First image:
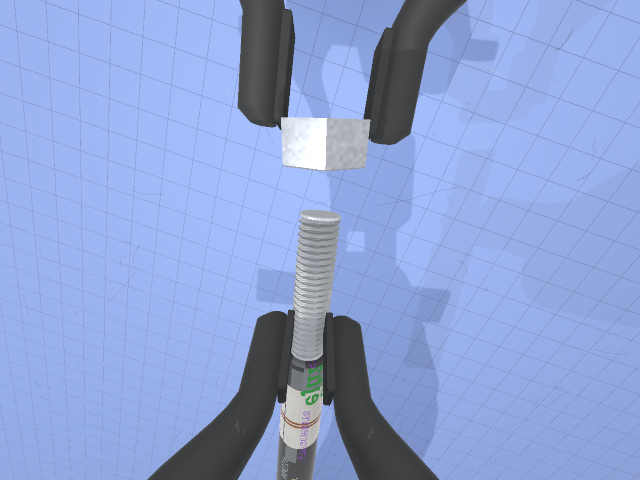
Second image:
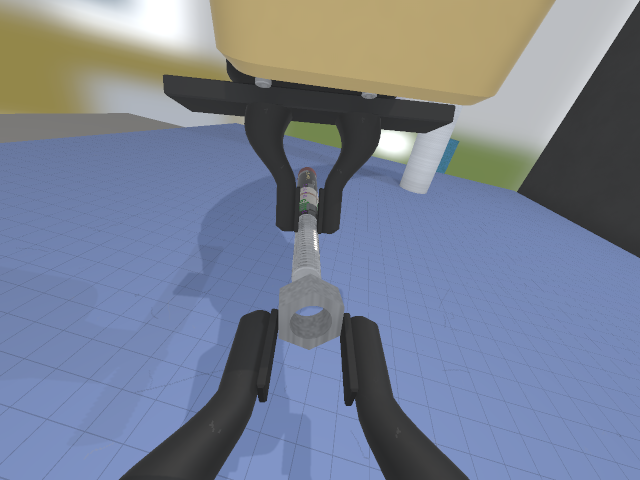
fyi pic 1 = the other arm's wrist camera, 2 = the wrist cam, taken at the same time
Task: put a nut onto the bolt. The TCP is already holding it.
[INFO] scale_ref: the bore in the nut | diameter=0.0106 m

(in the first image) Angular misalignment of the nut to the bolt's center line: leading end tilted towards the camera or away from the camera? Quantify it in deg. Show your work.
Leading end at [323, 164]
10 mm back along its center line: [325, 110]
If it were straight, that would be at [328, 111]
The difference has a component of 1.7 px towards the camera
At about 1.12 px/mm, that's 1.7 / 1.12 = 1.5 mm
Its back end leans asin(1.5 / 10) = 9° that way, so its leading end points away from the camera
So: away, 9°
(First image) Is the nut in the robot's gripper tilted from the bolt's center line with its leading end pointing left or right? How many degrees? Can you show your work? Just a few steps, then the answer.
Leading end at [323, 164]
10 mm back along its center line: [325, 110]
If it were straight, that would be at [328, 111]
The difference has a component of 3.5 px left
At about 5.09 px/mm, that's 3.5 / 5.09 = 0.7 mm
Its back end leans asin(0.7 / 10) = 4° that way, so its leading end points right
So: right, 4°
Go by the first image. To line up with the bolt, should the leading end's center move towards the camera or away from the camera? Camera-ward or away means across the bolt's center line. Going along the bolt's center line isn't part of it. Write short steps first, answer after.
The first image: leading end at [323, 164], bolt at [320, 213]
The second image: leading end at [308, 301], bolt at [306, 279]
Let g be the gap along the axis, d the offset away from the first image's camera, and s the offset to the right in the first image
s ≈ -0.4 mm
In the first image it looks 10.5 mm out along the axis: 0.98 g + 0.19 d = 10.5
In the second image it looks 6.0 mm out along the axis: 0.66 g + 0.74 d - 0.07 s = 6.0
Solving: g = 11.1 mm, d = -1.8 mm
So: away
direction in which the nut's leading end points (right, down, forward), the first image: [-0.02, 0.90, 0.44]
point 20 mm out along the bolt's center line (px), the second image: [305, 332]
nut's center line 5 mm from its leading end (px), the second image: [309, 313]
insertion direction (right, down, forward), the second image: [-0.04, -0.53, 0.84]
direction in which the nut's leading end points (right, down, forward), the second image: [-0.13, -0.41, 0.90]
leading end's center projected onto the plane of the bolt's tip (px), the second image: [308, 275]
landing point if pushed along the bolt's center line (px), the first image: [318, 215]
